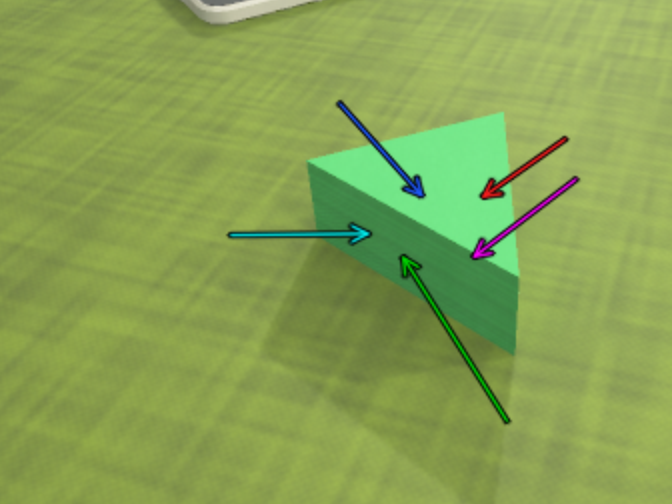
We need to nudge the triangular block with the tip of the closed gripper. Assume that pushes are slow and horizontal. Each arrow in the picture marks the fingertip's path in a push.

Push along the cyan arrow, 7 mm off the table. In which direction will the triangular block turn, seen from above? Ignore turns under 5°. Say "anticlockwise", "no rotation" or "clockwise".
clockwise
